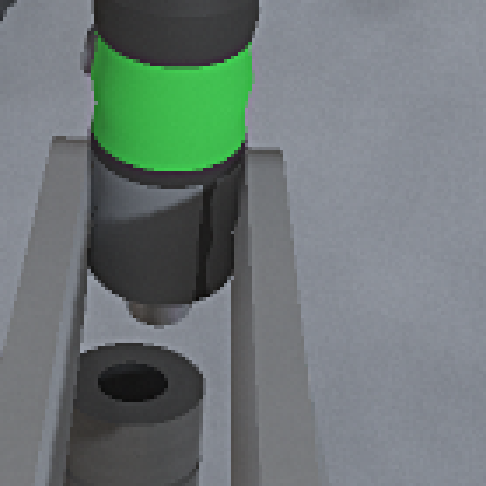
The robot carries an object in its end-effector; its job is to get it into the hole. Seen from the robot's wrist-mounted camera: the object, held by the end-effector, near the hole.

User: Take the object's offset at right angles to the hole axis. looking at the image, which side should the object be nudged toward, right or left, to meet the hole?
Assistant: left

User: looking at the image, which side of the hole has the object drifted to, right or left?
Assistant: right

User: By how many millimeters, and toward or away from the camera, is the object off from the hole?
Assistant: 2.7 mm toward the camera.

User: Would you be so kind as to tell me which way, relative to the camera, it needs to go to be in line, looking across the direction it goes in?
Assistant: Away from the camera

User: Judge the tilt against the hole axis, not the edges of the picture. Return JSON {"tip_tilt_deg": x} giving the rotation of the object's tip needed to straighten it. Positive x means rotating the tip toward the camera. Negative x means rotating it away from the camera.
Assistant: {"tip_tilt_deg": 13}

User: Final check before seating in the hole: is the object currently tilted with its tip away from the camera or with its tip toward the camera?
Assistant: It is tilted with its tip 13° away from the camera.

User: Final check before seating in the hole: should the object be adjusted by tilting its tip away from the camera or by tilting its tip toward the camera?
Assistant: It should be adjusted by tilting its tip 13° toward the camera.
